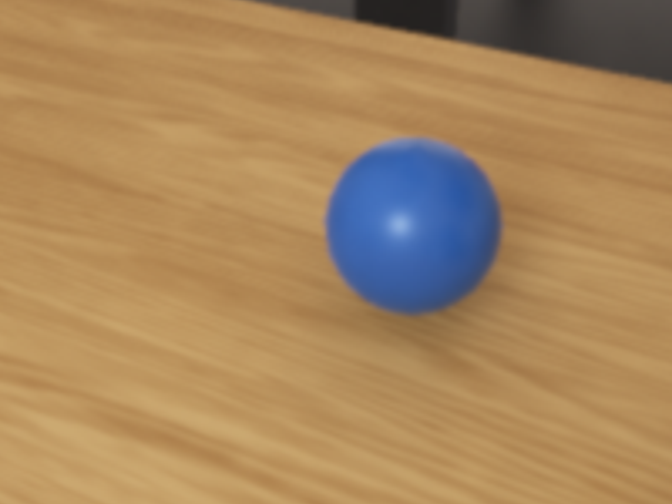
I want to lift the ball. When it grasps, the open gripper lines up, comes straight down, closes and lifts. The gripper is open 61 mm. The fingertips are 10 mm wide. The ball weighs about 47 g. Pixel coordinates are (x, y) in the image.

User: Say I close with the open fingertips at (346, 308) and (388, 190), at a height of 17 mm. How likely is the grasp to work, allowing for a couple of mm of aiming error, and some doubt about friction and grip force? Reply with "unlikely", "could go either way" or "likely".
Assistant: could go either way
